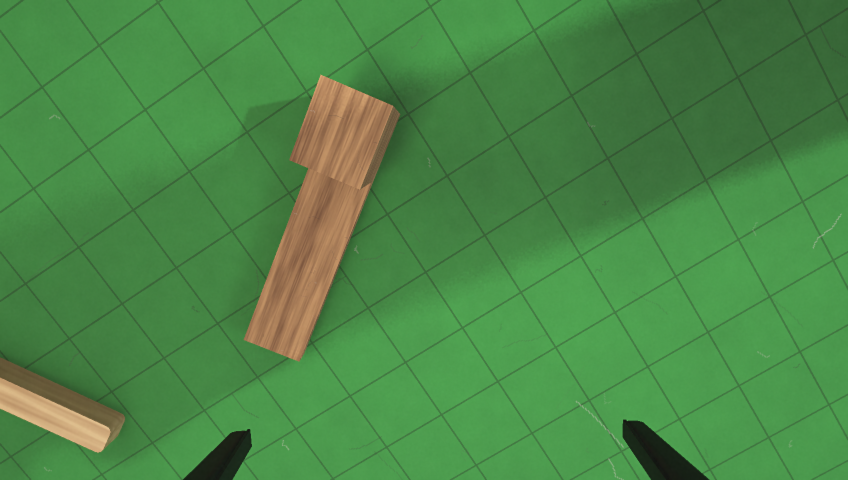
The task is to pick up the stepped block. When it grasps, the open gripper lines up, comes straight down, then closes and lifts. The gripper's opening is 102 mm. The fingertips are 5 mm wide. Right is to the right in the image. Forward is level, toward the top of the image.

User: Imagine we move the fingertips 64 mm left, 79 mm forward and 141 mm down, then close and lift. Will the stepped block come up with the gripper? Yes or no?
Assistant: Yes

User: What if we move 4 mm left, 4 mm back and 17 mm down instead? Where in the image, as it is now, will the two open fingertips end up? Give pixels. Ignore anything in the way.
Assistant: (257, 420) and (588, 411)

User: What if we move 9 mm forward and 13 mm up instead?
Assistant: (231, 433) and (644, 423)
